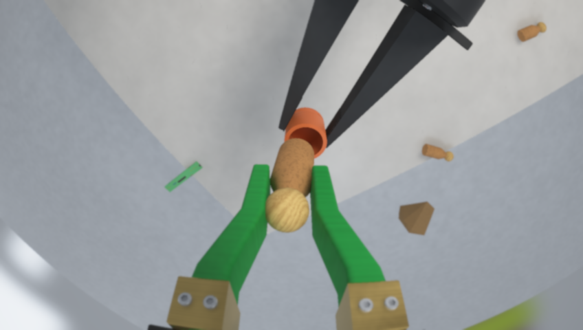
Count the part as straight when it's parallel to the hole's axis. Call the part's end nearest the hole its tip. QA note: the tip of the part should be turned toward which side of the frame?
Left
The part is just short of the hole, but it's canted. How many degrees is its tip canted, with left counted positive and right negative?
-3°
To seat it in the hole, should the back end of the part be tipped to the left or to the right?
right
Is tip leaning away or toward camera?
away
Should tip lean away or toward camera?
toward
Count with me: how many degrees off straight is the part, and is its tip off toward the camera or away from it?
8 degrees, away from the camera.
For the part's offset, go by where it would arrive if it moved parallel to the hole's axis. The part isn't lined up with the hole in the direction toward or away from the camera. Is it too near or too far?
Too far
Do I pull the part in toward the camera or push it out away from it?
Pull it in toward the camera, 3 mm.
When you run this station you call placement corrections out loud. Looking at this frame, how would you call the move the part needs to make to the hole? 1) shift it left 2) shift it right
2
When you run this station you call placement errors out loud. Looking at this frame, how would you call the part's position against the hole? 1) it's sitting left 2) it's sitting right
1
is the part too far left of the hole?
yes
